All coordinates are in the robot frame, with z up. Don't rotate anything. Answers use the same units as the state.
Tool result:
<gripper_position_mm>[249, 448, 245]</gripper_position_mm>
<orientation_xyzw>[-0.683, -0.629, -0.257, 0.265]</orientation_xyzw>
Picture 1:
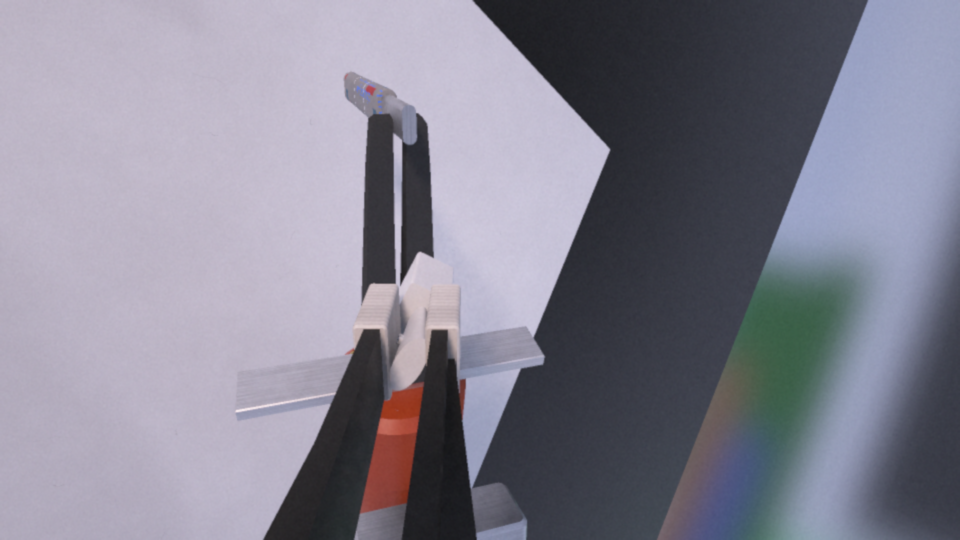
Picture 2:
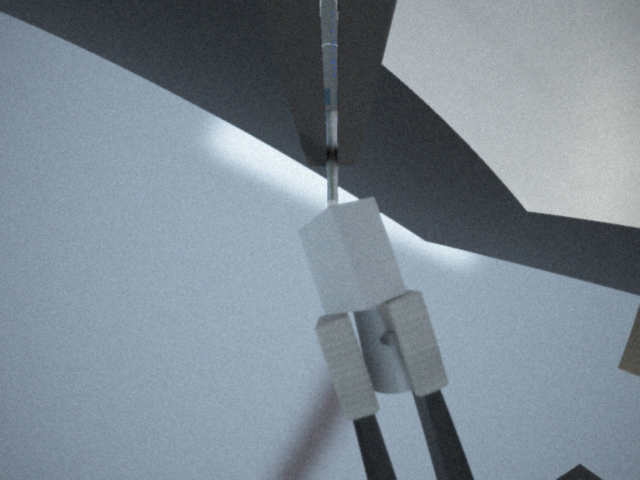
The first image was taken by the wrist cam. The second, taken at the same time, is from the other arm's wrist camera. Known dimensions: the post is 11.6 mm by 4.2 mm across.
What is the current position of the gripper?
[249, 448, 245]
